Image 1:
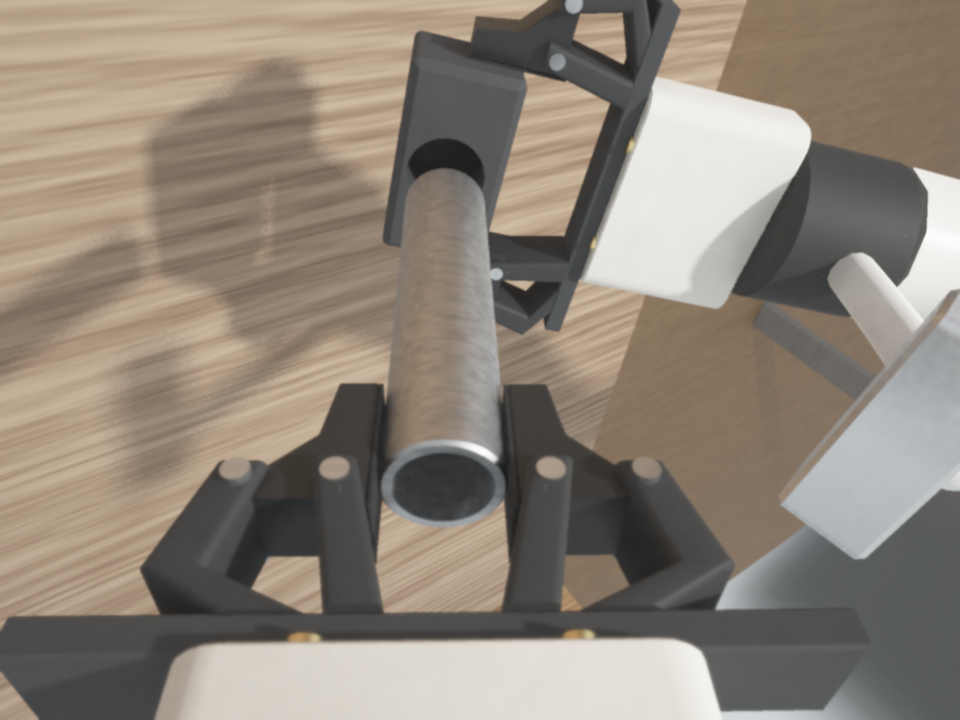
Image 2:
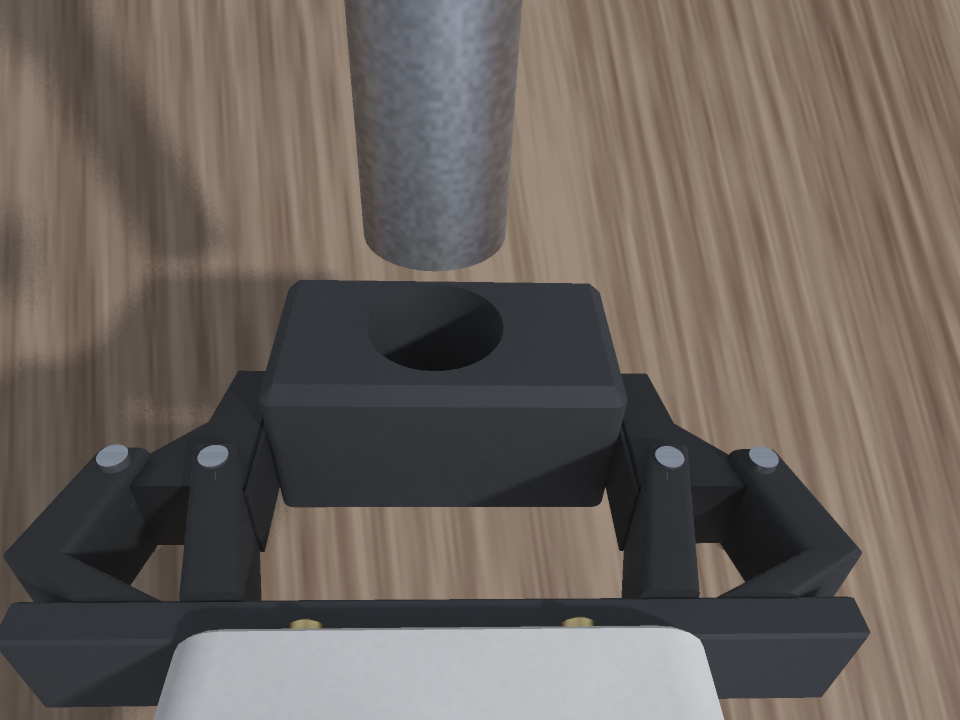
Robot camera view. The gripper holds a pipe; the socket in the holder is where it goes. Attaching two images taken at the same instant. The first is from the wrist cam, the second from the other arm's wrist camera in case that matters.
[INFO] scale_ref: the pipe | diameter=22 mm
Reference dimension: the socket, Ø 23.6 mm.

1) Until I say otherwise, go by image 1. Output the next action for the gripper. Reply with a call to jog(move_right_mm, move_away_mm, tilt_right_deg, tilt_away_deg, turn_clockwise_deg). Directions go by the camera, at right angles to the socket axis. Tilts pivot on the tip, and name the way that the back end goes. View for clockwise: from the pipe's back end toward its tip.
jog(0.0, 0.0, 0, 0, 0)
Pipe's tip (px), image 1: (445, 206)
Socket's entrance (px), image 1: (445, 177)
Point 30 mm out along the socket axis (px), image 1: (444, 225)
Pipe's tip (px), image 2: (435, 230)
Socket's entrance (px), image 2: (435, 324)
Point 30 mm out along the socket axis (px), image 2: (434, 163)
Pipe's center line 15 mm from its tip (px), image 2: (434, 138)
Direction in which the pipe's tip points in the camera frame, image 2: [-0.03, 0.73, 0.68]
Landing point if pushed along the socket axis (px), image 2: (435, 324)
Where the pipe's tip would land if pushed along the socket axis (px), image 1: (445, 177)
